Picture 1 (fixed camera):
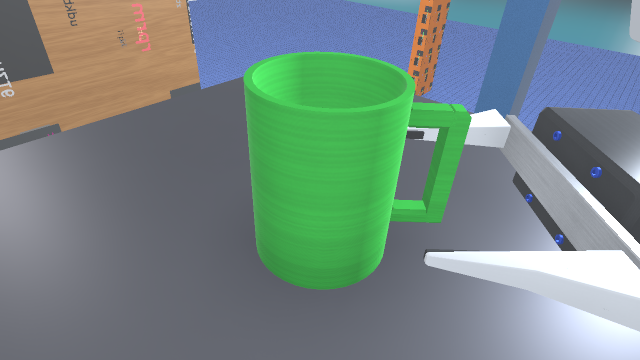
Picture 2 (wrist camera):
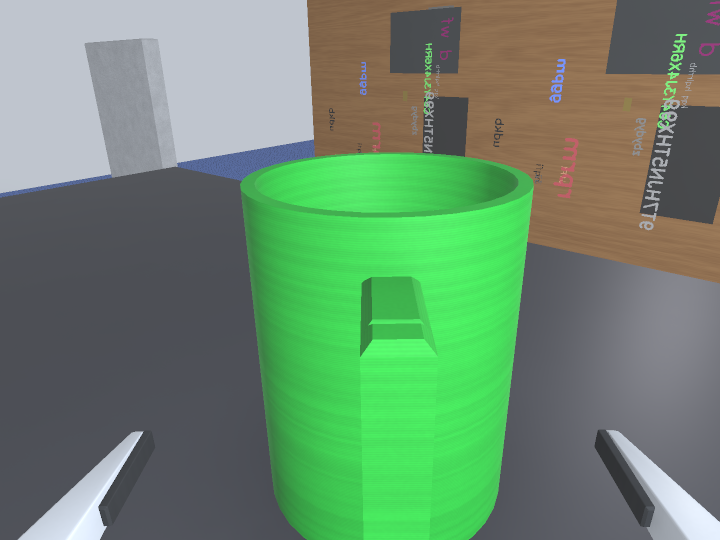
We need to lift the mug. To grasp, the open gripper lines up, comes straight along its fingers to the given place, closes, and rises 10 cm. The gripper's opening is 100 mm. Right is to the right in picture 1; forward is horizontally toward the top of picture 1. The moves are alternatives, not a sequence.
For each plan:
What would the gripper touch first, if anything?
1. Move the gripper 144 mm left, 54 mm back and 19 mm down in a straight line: The mug
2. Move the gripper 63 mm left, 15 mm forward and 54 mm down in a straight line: The table
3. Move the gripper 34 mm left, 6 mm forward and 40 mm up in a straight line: Nothing
